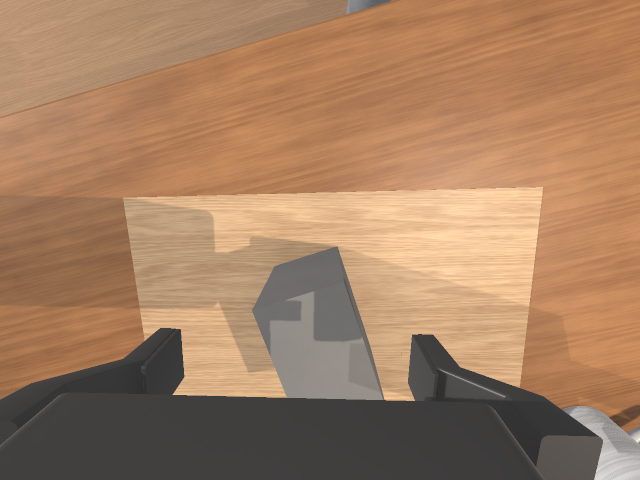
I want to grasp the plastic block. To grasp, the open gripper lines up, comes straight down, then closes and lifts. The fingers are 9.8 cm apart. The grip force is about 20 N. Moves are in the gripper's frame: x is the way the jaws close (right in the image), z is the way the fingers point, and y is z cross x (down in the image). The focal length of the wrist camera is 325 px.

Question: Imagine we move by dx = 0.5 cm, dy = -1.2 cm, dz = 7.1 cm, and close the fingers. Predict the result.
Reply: It's held firmly, and lifts cleanly.
